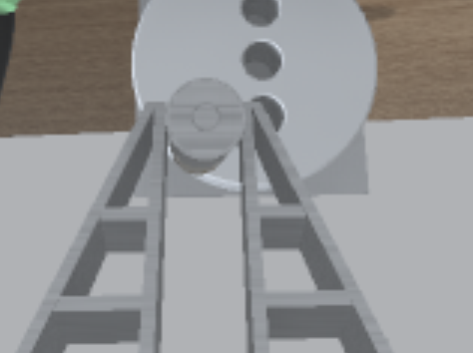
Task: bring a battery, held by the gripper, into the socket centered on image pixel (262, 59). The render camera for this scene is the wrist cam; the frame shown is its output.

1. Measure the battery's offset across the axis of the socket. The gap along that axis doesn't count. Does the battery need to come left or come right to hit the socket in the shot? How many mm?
Right, 17 mm
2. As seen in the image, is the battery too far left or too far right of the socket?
Too far left
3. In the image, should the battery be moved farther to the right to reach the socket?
Yes
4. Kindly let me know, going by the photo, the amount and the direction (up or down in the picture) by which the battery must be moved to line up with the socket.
Up, 30 mm
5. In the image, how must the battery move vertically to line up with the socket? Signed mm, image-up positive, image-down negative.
+30 mm
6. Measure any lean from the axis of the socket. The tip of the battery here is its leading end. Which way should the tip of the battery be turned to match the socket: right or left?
Right
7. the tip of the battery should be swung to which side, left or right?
right
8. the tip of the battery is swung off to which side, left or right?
left
